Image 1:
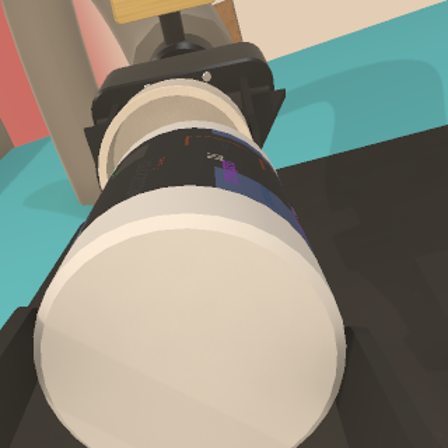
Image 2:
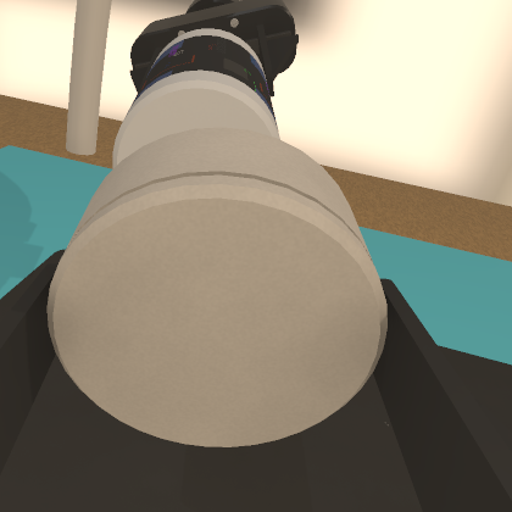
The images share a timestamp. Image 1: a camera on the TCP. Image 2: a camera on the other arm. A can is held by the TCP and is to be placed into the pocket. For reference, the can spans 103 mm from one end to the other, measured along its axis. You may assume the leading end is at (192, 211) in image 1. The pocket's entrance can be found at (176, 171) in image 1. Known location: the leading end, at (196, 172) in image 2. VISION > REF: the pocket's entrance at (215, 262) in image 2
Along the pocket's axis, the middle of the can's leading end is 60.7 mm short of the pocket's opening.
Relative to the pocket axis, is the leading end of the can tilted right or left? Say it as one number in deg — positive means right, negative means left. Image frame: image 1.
0

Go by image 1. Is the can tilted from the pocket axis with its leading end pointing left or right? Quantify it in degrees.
0°
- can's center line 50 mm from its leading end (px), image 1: (189, 266)
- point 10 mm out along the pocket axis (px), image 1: (175, 176)
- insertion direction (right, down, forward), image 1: [0.11, -0.48, 0.87]
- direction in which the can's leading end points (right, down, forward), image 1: [0.11, -0.48, 0.87]
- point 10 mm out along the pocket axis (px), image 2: (216, 242)
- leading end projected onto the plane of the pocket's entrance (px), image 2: (182, 265)
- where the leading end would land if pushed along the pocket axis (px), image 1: (195, 170)
